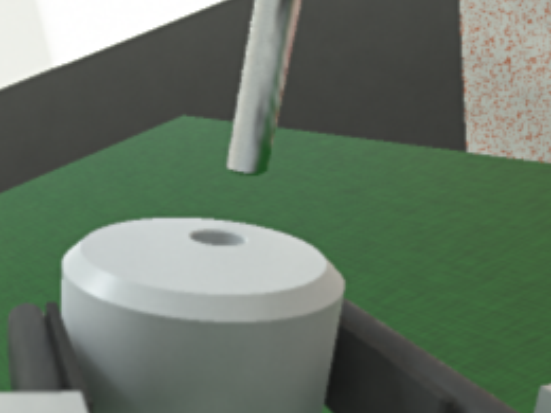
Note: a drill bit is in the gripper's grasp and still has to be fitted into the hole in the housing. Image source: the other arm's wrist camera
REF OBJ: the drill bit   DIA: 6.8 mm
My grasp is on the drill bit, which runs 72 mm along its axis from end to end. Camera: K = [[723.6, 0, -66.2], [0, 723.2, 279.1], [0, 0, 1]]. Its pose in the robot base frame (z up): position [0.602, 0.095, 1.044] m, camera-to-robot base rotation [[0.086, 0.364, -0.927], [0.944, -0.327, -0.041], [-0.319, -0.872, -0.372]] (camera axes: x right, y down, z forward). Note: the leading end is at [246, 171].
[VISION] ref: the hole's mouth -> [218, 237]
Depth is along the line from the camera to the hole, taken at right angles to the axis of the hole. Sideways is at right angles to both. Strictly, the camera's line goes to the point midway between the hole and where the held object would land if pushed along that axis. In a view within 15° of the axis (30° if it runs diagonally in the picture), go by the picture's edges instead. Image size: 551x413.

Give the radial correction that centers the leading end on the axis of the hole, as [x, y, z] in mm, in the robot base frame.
[25.0, -15.7, 4.8]
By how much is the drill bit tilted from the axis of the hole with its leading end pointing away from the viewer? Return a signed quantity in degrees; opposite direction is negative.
1
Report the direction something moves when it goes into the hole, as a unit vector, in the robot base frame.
[0.01, -0.28, -0.96]
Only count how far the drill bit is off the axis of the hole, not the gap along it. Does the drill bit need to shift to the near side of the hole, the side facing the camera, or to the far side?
near
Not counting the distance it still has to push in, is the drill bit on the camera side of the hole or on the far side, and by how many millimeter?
On the far side, 30 mm.
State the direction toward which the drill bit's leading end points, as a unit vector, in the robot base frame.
[-0.04, -0.32, -0.95]
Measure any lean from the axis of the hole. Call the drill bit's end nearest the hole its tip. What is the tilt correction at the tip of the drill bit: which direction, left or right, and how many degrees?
Right, 3°
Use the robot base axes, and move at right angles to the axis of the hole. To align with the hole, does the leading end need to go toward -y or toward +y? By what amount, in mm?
-y, 16 mm
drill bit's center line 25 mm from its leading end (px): [273, 23]
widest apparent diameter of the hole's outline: 55 px
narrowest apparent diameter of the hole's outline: 15 px
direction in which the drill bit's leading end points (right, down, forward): [-0.01, 0.92, 0.40]
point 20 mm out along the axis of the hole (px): [233, 97]
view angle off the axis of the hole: 73°
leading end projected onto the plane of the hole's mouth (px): [244, 189]
